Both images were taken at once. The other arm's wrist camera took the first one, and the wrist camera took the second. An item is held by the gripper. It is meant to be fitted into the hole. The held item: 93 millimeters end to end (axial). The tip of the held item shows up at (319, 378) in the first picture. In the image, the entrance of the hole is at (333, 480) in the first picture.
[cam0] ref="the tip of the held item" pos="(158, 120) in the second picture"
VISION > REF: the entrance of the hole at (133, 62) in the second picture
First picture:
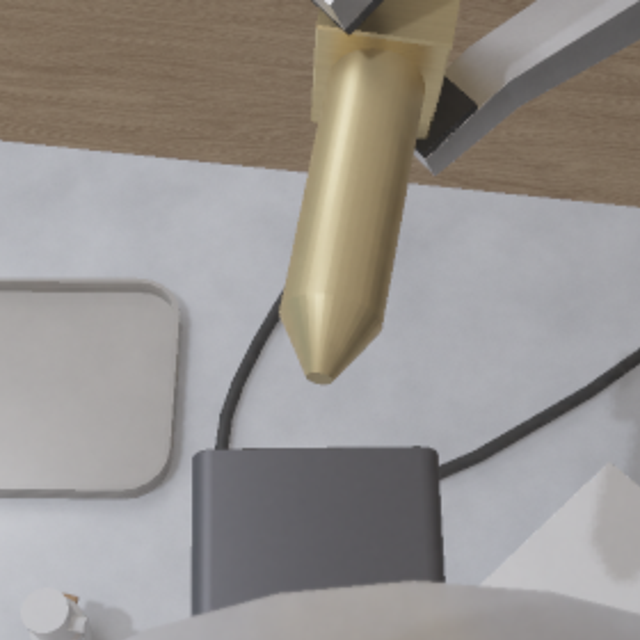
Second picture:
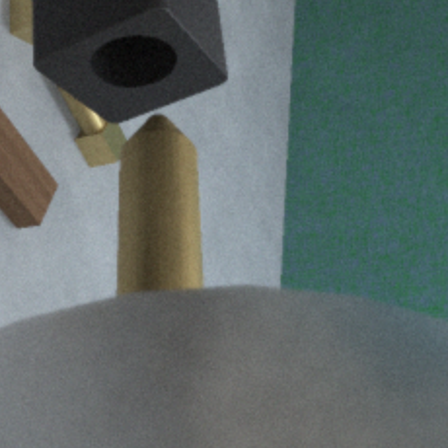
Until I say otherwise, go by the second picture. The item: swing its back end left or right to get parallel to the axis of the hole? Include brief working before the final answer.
Tip at (158, 120)
50 mm back along its center line: (159, 282)
If it were straight, that would be at (174, 297)
The difference has a component of 13.7 px left
At about 4.15 px/mm, that's 13.7 / 4.15 = 3.3 mm
Its back end leans asin(3.3 / 50) = 4° that way, so its tip points right
Final answer: right
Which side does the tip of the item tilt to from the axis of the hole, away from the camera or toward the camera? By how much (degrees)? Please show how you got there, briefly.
If it were straight, the item would be seen about 60° from end-on
It's seen about 49° from end-on
Its back end leans 60 - 49 = 11° toward the camera, so its tip points away from the camera
Final answer: 11° away
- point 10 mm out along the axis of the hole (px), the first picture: (332, 431)
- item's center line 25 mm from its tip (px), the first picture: (341, 262)
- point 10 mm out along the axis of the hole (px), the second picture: (136, 93)
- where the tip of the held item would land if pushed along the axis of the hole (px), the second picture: (152, 61)
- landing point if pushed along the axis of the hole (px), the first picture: (321, 473)
